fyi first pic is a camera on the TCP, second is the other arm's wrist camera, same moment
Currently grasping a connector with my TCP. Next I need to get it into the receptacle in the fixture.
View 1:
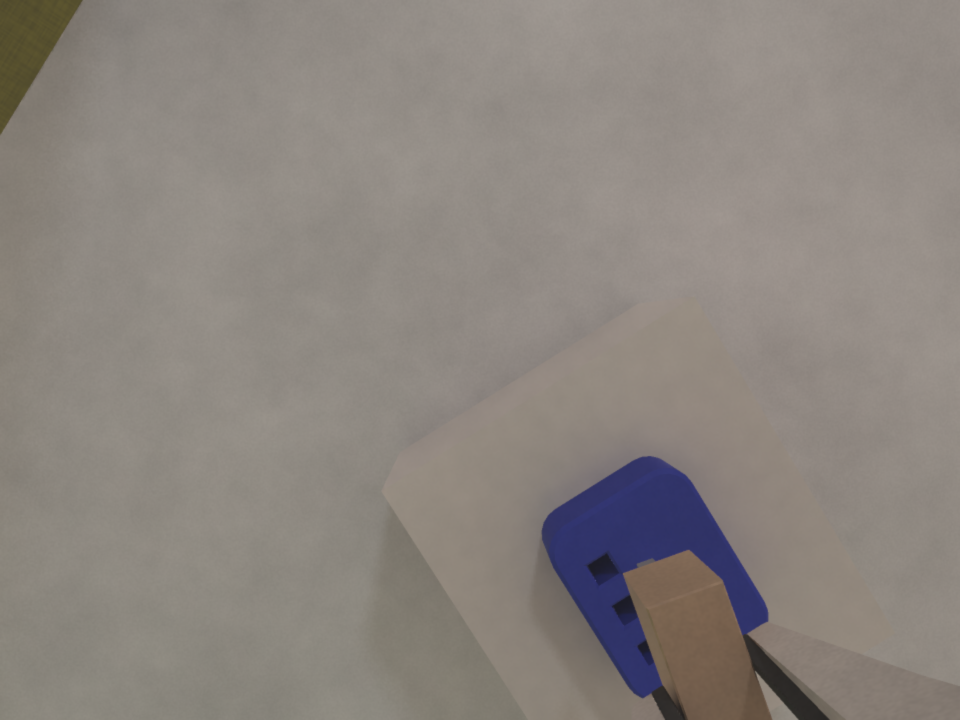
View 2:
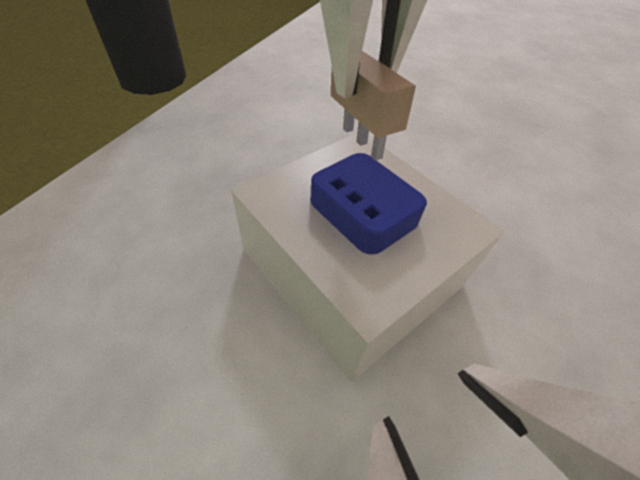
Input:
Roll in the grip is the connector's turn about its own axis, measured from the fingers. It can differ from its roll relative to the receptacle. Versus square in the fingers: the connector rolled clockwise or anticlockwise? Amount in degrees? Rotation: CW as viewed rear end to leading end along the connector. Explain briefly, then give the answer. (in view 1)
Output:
Across its leading end, its midline runs from (658, 626) to (675, 620)
Square in the fingers, that would run from (659, 628) to (674, 619)
So it's rolled about 12° clockwise
=> clockwise, 12°
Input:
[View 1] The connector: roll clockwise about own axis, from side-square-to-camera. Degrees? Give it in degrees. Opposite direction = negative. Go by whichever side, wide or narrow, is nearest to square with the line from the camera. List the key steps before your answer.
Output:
Across its leading end, its midline runs from (658, 626) to (675, 620)
Square to the camera, that would run from (659, 628) to (674, 618)
So it's rolled about 16° clockwise
=> +16
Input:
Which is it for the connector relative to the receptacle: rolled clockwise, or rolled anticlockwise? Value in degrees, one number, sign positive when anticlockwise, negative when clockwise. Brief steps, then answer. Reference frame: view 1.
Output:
Across its leading end, its midline runs from (658, 626) to (675, 620)
Matched to the receptacle, that would run from (659, 628) to (674, 619)
So it's rolled about 12° clockwise
=> -12
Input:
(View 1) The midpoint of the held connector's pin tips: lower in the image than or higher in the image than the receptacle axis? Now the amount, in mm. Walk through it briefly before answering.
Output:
Leading end at (666, 623), receptacle at (628, 611)
Gap along the axis ≈ 25.0 mm
Pushed straight in, it lands at (634, 577)
Its miss has a component of 33.4 px toward the top of the picture
Scale that way ≈ 3.99 px/mm
Offset = 33.4 / 3.99 = 8.4 mm
=> higher, 8.4 mm
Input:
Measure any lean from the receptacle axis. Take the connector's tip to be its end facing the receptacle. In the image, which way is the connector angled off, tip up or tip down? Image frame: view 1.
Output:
Tip down
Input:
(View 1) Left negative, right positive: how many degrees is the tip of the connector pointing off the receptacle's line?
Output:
2°
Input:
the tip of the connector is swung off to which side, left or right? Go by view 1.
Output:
right
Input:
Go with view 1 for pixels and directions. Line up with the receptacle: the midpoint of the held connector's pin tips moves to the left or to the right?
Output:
left
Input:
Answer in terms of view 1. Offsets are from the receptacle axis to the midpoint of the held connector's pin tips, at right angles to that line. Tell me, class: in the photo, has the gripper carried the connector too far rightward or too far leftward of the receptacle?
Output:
It has carried it too far rightward.
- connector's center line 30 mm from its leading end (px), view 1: (720, 699)
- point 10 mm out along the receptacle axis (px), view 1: (640, 629)
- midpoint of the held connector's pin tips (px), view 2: (361, 142)
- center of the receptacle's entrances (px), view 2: (354, 197)
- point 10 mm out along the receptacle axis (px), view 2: (357, 181)
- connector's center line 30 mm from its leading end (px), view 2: (370, 72)
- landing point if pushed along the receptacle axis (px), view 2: (354, 185)
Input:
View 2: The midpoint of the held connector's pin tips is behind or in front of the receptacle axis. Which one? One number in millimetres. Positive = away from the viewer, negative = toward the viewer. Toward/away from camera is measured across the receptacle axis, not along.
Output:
+8.4
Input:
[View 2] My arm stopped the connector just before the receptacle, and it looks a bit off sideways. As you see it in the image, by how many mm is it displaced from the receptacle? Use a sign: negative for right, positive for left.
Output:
+1.3 mm
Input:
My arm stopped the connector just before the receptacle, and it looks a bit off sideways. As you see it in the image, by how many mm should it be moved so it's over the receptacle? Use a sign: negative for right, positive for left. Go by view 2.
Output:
-1.3 mm
